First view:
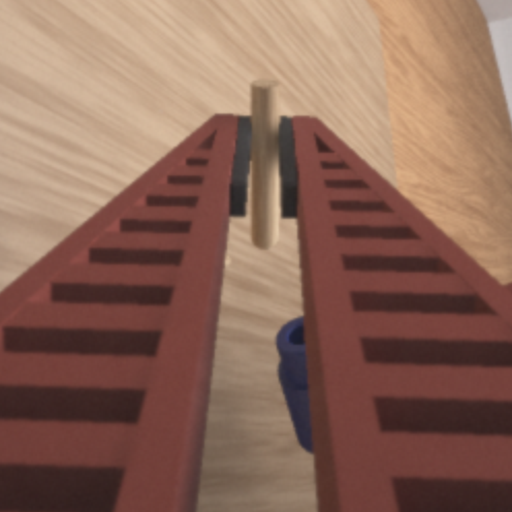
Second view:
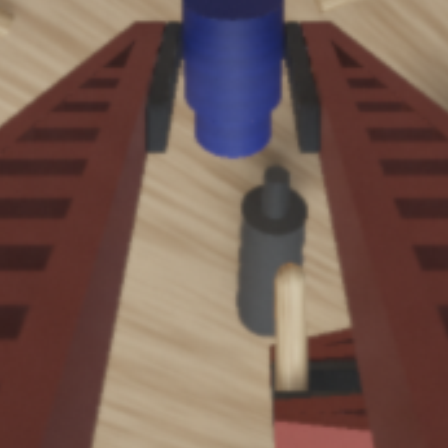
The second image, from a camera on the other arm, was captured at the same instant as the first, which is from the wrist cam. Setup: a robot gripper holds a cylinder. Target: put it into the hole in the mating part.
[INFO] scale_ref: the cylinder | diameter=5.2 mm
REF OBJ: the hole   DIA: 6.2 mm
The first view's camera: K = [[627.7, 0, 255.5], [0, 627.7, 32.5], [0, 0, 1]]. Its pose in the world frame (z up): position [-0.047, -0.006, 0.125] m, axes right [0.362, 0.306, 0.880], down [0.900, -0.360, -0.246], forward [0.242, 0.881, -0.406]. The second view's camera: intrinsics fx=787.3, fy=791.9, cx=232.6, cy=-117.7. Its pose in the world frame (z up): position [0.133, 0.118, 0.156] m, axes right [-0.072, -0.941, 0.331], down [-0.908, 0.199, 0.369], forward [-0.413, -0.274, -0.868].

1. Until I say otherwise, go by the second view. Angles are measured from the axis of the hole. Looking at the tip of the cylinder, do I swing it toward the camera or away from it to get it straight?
Toward
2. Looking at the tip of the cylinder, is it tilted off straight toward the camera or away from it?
Away
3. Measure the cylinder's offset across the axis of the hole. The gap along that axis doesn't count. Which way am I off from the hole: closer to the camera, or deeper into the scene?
Deeper into the scene.
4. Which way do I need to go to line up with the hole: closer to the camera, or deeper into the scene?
Closer to the camera.
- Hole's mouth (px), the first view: (301, 333)
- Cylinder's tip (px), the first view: (264, 247)
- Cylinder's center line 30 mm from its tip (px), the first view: (265, 97)
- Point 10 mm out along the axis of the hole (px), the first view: (289, 292)
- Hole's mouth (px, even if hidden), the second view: (233, 134)
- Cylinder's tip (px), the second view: (290, 265)
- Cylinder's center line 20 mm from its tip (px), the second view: (290, 381)
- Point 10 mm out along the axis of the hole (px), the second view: (233, 187)
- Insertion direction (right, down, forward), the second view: [0.00, -0.95, -0.32]
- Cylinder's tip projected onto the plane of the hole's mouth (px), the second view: (294, 130)
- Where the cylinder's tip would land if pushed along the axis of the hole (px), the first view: (299, 366)
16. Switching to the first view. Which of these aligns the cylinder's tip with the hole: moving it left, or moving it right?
Right
